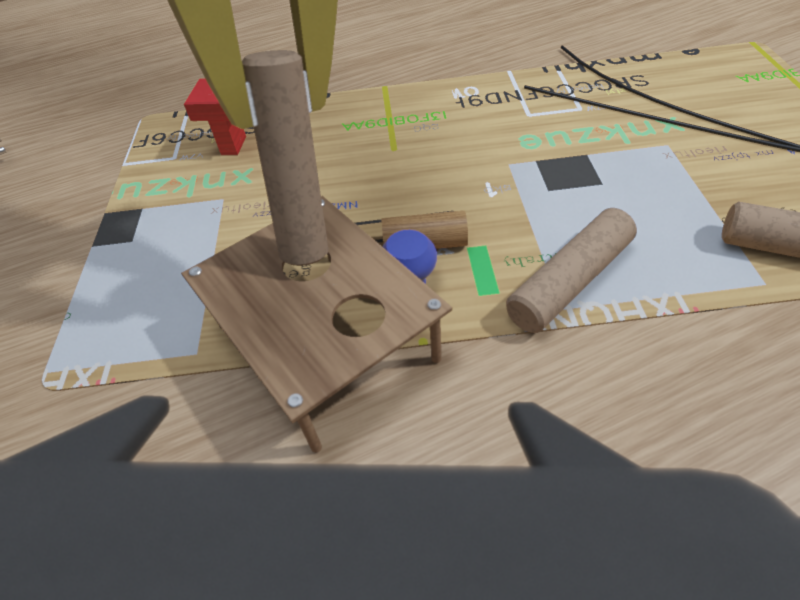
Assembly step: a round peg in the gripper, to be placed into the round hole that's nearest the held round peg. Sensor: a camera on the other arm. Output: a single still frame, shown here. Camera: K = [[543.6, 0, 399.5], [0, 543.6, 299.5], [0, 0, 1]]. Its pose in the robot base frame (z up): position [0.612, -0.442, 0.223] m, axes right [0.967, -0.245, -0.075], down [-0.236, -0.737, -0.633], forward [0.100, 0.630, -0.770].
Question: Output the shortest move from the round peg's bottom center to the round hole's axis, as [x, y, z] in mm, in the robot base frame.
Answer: [0.0, 0.0, 0.0]

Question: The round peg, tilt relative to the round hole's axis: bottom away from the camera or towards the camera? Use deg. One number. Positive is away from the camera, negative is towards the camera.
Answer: -15.8

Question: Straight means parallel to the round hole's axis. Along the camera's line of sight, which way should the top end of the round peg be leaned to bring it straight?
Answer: Toward the camera

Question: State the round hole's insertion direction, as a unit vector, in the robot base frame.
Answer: [0.00, 0.00, -1.00]
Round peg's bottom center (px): (304, 255)
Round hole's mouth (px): (306, 262)
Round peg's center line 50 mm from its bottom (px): (286, 148)
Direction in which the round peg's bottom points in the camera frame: [0.05, 0.83, 0.55]
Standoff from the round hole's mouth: 4.8 mm
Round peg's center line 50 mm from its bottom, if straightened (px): (277, 166)
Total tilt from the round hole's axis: 17.0 degrees
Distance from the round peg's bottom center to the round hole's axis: 0.0 mm
